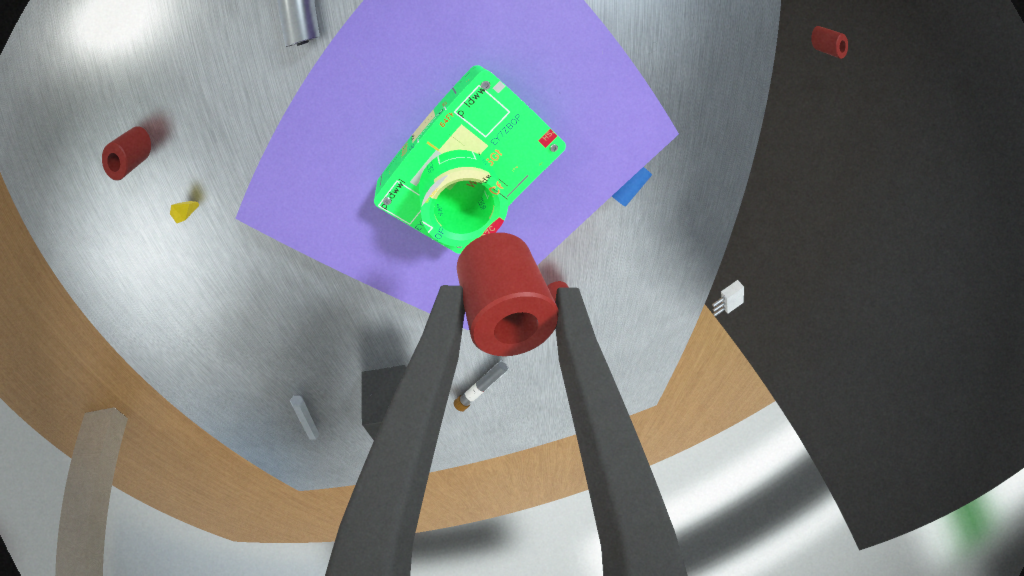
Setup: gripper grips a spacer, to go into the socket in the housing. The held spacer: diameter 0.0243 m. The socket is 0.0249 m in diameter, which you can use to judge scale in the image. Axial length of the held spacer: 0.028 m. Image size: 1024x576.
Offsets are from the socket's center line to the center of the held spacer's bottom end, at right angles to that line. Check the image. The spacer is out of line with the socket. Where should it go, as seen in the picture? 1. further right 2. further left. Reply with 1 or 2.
2
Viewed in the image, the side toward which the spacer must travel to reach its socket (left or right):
Left
